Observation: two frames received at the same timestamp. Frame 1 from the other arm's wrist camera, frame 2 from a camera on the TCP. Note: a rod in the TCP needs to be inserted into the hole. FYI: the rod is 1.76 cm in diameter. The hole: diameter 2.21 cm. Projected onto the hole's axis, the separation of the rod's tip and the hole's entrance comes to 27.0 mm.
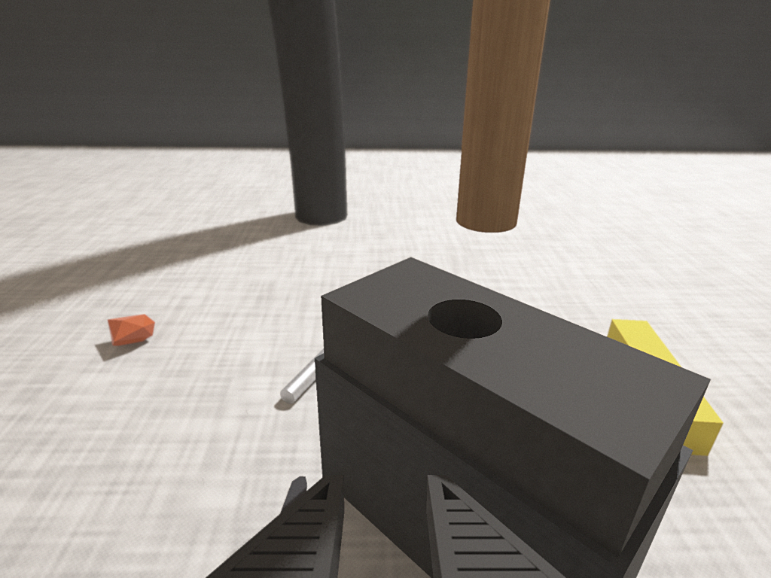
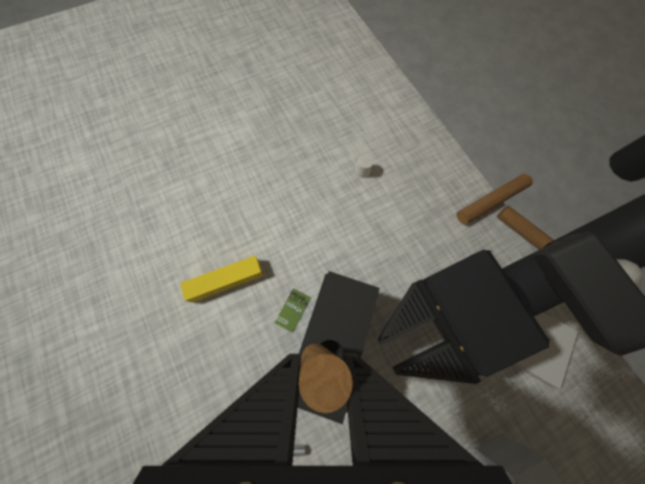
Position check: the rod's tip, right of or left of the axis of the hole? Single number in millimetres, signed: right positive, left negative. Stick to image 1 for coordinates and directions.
+3.0

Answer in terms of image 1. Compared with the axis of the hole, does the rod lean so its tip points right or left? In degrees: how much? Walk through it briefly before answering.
Tip at [486, 221]
50 mm back along its center line: [508, 25]
If it were straight, that would be at [510, 25]
The difference has a component of 2.0 px left
At about 4.25 px/mm, that's 2.0 / 4.25 = 0.5 mm
Its back end leans asin(0.5 / 50) = 1° that way, so its tip points right
Answer: right, 1°

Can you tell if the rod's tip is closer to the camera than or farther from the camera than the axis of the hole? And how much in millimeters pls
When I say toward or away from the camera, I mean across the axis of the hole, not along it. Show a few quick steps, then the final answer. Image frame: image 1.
Tip at [486, 221], hole at [464, 317]
Gap along the axis ≈ 27.0 mm
Pushed straight in, it lands at [476, 301]
Its miss has a component of 17.6 px farther from the camera
Scale that way ≈ 1.63 px/mm
Offset = 17.6 / 1.63 = 10.8 mm
Answer: farther, 10.8 mm

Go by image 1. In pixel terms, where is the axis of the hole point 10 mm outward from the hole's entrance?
[467, 288]

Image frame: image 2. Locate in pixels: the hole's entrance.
[329, 355]

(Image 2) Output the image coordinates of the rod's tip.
[315, 357]

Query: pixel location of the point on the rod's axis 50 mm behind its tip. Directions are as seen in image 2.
[318, 366]

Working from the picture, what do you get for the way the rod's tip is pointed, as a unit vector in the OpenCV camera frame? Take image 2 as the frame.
[-0.06, 0.30, 0.95]

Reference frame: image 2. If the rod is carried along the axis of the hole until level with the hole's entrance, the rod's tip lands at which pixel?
[314, 354]
